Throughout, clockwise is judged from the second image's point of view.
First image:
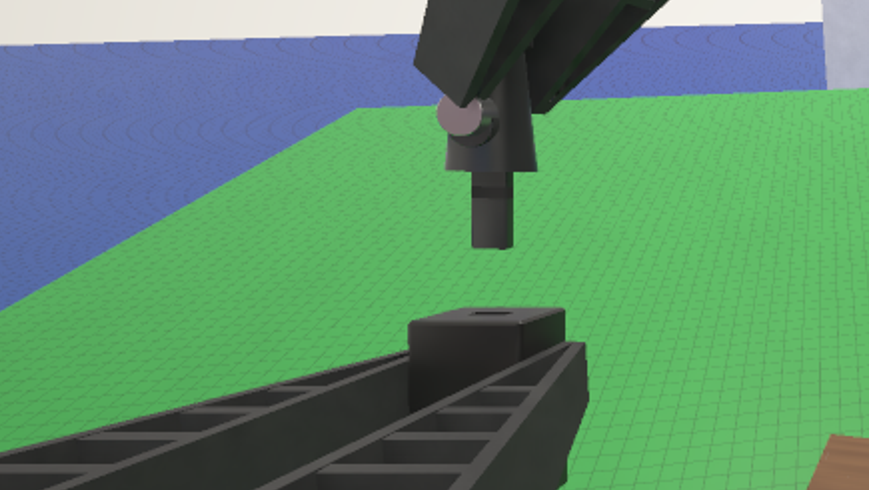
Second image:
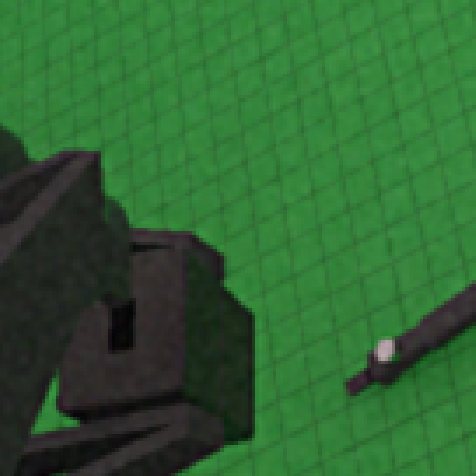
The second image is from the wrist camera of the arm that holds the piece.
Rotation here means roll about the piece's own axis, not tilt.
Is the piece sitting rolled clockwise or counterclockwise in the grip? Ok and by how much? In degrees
Counterclockwise, 13 deg
